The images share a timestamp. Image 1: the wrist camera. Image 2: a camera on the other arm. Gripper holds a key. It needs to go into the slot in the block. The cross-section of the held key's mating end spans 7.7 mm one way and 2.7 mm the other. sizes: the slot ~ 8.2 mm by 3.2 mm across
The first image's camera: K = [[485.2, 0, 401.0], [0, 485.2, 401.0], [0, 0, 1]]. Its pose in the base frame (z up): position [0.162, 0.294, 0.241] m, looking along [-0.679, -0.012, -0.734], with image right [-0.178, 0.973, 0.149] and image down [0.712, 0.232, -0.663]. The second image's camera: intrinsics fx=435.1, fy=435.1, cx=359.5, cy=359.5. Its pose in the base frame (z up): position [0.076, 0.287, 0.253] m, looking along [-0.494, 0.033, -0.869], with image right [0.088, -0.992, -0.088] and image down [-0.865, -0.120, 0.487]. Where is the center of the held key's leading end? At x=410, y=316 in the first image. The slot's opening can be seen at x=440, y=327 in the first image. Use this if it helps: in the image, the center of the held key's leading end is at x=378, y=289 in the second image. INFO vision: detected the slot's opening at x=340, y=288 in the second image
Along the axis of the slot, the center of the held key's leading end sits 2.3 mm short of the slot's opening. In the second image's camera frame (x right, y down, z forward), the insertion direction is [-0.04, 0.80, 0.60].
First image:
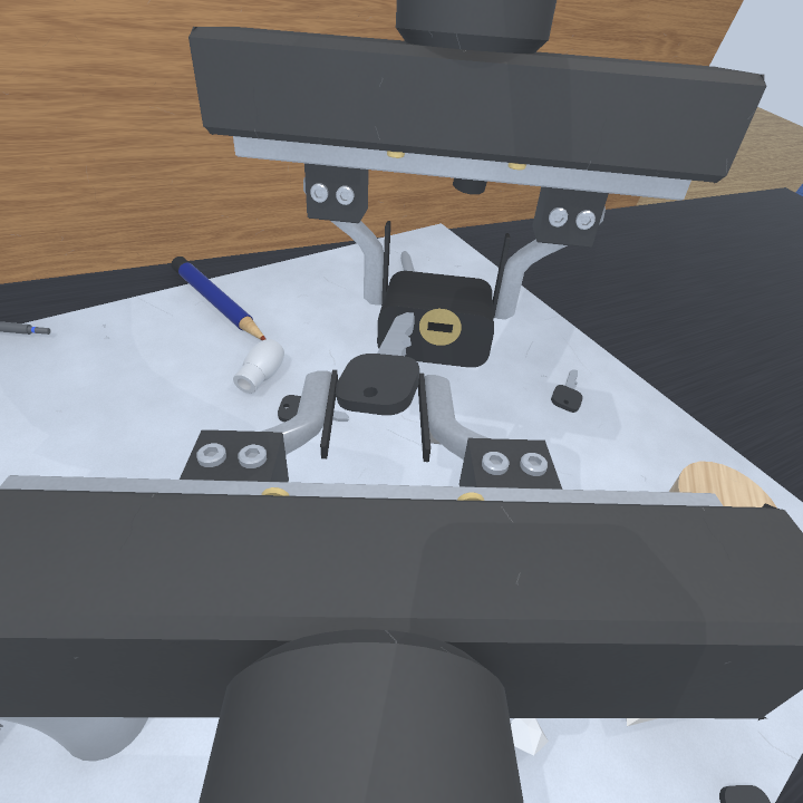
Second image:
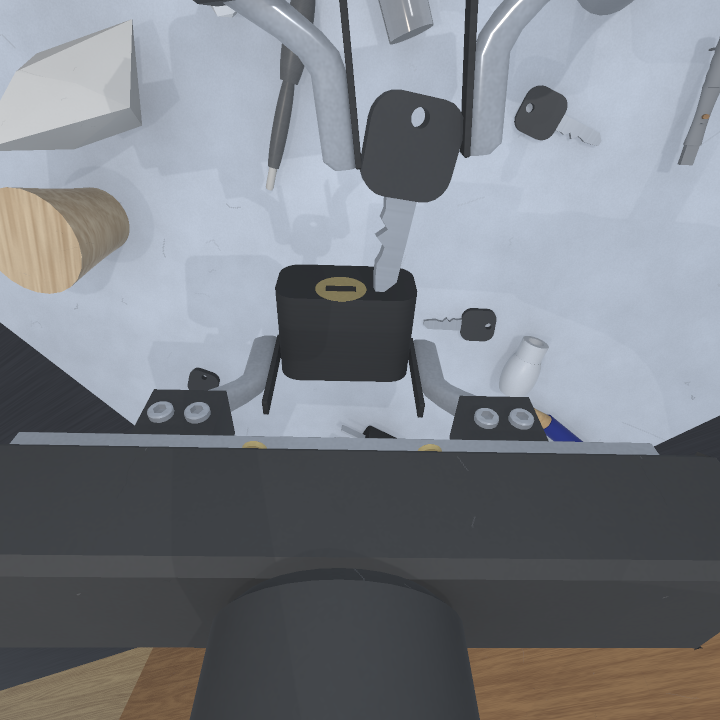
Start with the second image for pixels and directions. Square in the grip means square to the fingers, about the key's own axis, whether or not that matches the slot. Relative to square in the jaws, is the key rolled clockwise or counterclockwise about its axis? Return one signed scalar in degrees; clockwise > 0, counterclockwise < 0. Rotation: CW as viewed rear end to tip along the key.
-9
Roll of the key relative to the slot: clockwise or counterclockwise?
counterclockwise
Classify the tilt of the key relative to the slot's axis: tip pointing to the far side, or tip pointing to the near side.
near side
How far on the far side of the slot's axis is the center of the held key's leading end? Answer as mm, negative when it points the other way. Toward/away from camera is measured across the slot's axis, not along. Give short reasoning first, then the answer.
The second image: tip at x=378, y=289, slot at x=340, y=288
The first image: tip at x=410, y=316, slot at x=440, y=327
Let g be the gap along the axis, d the offset away from the second image's camera, and s the offset to the right in the second image
s ≈ 9.9 mm
In the second image it looks 0.0 mm out along the axis: 0.88 g + 0.47 d - 0.02 s = 0.0
In the first image it looks -2.5 mm out along the axis: 0.5 g + 0.86 d - 0.04 s = -2.5
Solving: g = 2.2 mm, d = -3.7 mm
Answer: -3.7
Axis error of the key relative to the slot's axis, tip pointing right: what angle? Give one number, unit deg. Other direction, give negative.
-8
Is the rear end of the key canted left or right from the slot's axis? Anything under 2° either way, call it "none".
right
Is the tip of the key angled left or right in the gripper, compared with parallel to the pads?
left
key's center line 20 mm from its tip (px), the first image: x=392, y=353
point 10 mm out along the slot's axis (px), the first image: x=438, y=343
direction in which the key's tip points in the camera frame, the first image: [0.27, -0.66, 0.70]
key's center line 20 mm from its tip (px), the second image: x=396, y=211
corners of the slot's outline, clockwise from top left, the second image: x=325, y=285, x=356, y=286, x=356, y=291, x=325, y=291
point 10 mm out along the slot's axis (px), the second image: x=341, y=253
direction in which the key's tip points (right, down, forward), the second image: [-0.19, 0.83, 0.53]
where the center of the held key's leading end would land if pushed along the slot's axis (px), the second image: x=378, y=297
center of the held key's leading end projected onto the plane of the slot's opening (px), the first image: x=411, y=312
